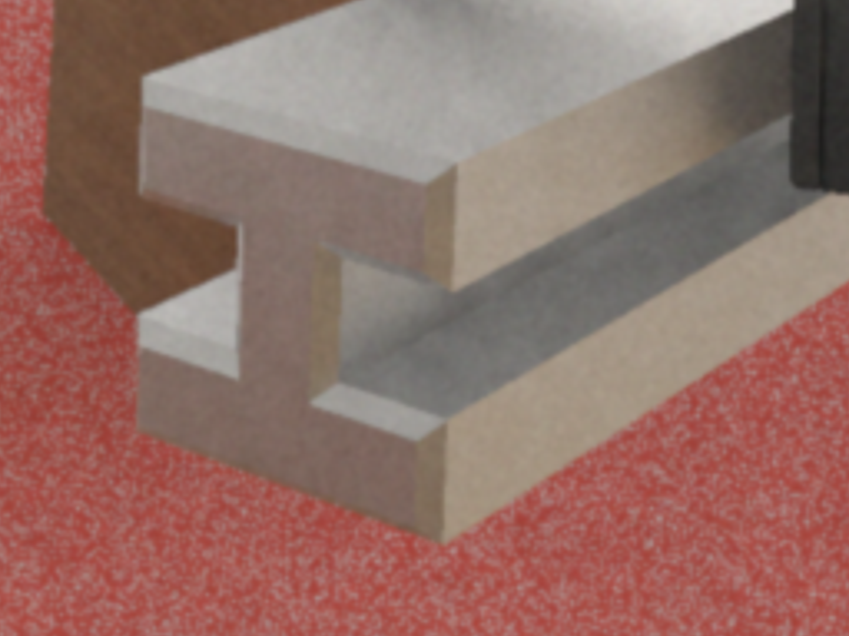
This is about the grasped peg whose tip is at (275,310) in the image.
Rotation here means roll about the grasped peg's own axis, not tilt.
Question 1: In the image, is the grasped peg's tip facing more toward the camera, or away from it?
toward
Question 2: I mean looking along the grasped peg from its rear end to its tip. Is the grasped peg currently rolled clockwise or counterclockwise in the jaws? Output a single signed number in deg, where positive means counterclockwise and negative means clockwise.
6
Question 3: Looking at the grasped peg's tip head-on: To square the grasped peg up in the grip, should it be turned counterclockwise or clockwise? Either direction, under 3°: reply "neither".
counterclockwise
